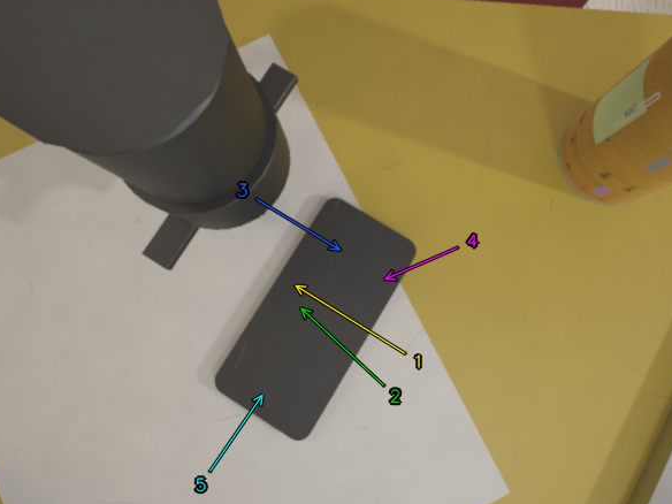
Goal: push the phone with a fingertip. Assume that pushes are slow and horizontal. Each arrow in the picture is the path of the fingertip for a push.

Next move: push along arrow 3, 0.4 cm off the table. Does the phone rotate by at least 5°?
Yes

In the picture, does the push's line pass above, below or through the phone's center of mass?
Above it

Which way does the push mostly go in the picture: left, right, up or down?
right

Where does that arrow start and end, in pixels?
From [256, 199] to [339, 249]
